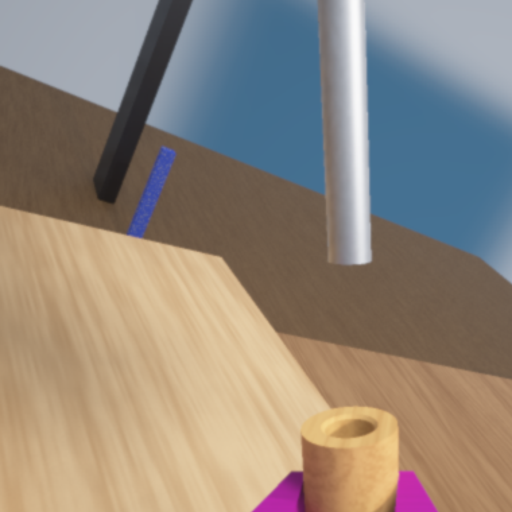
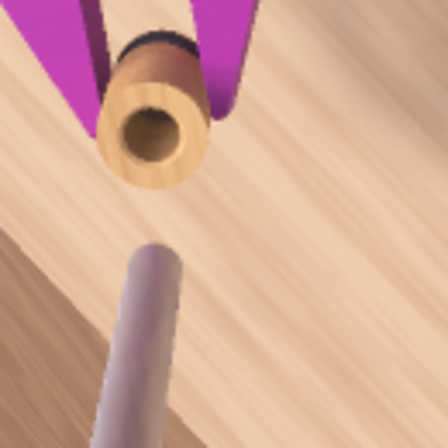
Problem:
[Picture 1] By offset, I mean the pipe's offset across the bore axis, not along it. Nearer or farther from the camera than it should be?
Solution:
farther

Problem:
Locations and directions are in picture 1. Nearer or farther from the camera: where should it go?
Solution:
nearer

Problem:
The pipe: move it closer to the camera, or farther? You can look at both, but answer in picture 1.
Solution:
Closer

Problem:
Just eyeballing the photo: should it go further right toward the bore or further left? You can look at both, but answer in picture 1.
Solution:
It should go further left.

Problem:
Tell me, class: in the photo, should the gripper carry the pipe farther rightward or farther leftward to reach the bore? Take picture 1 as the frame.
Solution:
It should carry it farther leftward.
